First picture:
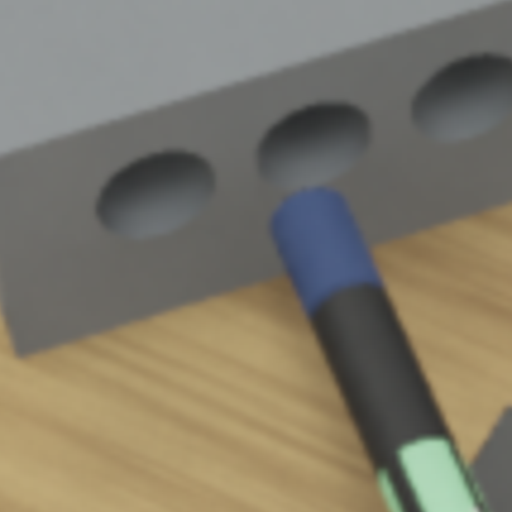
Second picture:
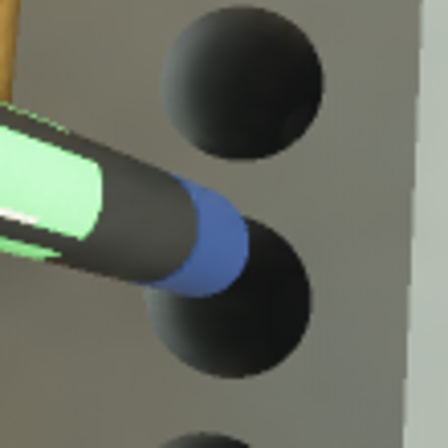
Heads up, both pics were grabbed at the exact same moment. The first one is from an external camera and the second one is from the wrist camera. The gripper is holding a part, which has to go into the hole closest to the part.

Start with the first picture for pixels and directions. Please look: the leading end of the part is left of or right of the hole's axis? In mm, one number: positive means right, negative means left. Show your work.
Leading end at (305, 210), hole at (313, 145)
Gap along the axis ≈ 7.7 mm
Pushed straight in, it lands at (283, 159)
Its miss has a component of 32.6 px left
Scale that way ≈ 9.01 px/mm
Offset = 32.6 / 9.01 = 3.6 mm
Answer: -3.6
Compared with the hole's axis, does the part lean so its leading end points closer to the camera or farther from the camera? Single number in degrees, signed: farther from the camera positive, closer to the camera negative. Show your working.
Leading end at (305, 210)
30 mm back along its center line: (398, 420)
If it were straight, that would be at (394, 421)
The difference has a component of 0.8 px farther from the camera
At about 5.56 px/mm, that's 0.8 / 5.56 = 0.1 mm
Its rear end leans asin(0.1 / 30) = 0° that way
Answer: 0
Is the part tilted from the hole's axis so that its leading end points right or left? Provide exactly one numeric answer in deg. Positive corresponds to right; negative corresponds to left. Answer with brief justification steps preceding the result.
Leading end at (305, 210)
30 mm back along its center line: (398, 420)
If it were straight, that would be at (394, 421)
The difference has a component of 4.7 px right
At about 9.58 px/mm, that's 4.7 / 9.58 = 0.5 mm
Its rear end leans asin(0.5 / 30) = 1° that way, so its leading end points left
Answer: -1
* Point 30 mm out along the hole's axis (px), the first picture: (401, 351)
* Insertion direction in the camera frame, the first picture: [-0.33, -0.60, 0.73]
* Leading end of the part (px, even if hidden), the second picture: (195, 242)
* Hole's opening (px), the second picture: (226, 295)
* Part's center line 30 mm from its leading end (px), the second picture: (69, 200)
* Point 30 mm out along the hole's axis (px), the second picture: (111, 257)
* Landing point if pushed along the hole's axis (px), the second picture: (221, 252)
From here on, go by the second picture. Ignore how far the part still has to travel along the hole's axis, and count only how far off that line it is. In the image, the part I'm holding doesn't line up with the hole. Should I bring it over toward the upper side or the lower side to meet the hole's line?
lower
